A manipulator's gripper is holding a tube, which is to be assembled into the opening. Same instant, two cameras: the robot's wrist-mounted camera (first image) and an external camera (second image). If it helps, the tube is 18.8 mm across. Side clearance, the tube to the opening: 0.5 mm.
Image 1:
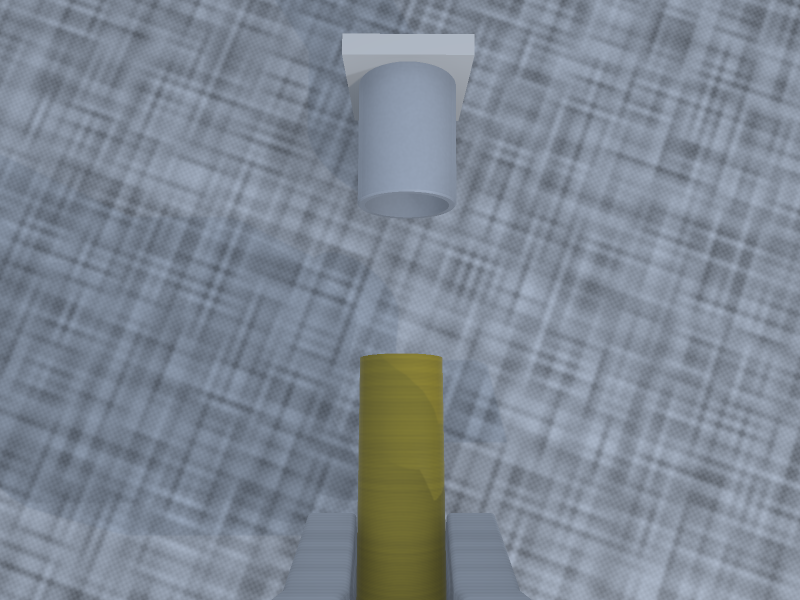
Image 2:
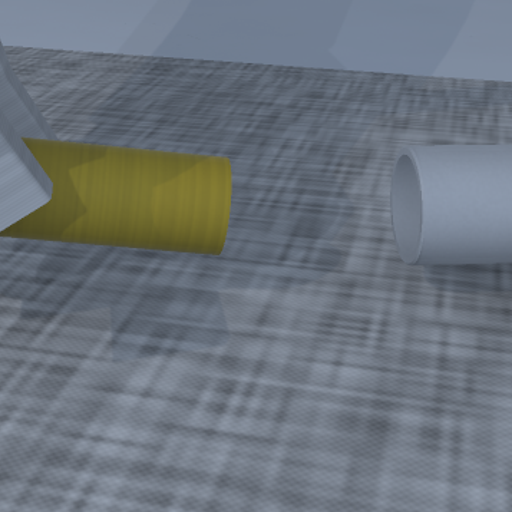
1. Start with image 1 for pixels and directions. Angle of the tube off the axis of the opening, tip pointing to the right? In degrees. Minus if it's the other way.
0
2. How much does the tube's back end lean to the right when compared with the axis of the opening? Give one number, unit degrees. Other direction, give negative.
0
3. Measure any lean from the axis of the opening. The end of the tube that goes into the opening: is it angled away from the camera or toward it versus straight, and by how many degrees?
Away from the camera, 7°
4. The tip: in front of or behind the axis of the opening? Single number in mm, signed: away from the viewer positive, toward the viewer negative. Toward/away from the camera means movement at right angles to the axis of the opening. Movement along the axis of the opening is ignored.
-0.1
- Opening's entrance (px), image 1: x=406, y=206
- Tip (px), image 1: x=401, y=358
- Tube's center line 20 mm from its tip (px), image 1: x=401, y=449
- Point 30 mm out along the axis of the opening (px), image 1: x=406, y=334
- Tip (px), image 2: x=222, y=206
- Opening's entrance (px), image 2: x=405, y=205
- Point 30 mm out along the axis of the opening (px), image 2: x=251, y=208
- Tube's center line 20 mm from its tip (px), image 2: x=118, y=196
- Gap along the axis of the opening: 35.5 mm
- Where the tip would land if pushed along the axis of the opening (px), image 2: x=403, y=202
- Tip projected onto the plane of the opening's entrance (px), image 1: x=402, y=206
